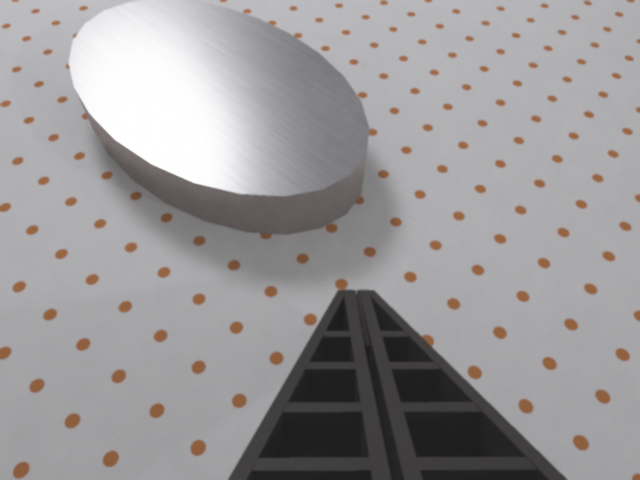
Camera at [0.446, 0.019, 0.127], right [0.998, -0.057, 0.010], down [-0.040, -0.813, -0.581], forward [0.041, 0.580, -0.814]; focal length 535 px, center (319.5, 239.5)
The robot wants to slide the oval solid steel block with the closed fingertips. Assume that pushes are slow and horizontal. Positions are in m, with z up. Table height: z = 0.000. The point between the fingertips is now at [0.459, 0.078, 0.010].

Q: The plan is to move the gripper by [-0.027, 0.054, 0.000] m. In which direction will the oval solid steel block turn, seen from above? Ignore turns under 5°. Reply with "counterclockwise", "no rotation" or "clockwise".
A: no rotation

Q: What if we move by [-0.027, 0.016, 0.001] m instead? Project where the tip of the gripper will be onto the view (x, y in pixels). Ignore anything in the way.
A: [244, 270]

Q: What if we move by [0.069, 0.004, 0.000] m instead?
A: [627, 294]

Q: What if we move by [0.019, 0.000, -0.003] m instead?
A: [431, 323]

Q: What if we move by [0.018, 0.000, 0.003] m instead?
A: [430, 312]
